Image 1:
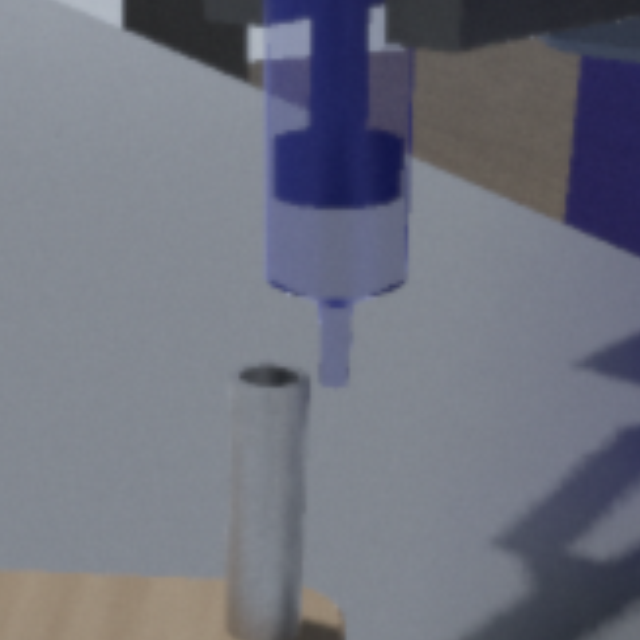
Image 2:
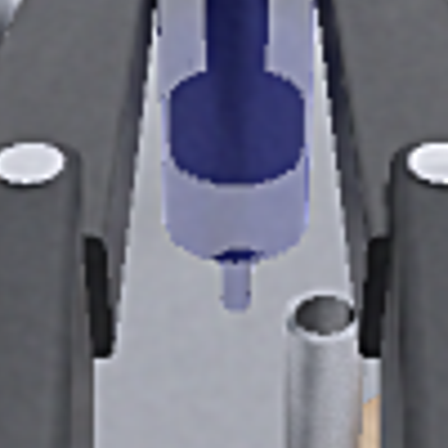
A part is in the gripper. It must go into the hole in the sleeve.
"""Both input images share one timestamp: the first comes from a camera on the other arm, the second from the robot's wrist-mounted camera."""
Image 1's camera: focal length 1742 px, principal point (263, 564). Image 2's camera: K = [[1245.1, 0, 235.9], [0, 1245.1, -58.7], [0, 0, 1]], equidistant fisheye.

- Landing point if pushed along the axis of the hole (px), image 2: (236, 316)
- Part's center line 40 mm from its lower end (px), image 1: (339, 35)
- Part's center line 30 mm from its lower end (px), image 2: (236, 91)
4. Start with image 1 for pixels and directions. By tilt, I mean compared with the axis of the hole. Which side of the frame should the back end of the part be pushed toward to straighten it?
Right
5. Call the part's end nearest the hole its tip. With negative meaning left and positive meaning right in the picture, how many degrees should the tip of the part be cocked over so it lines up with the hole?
-2°
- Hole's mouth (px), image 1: (269, 376)
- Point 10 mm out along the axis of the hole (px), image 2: (324, 251)
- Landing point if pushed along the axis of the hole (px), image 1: (333, 399)
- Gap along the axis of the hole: 2 mm
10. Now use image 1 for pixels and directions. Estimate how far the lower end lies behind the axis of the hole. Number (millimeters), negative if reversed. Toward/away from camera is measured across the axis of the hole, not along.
-7
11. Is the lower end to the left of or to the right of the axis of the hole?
Right
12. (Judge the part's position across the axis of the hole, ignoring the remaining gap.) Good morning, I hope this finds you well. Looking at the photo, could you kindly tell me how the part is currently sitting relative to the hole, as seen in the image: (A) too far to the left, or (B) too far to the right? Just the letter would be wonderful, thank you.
B
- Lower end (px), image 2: (236, 303)
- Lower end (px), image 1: (334, 383)
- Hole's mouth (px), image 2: (324, 315)
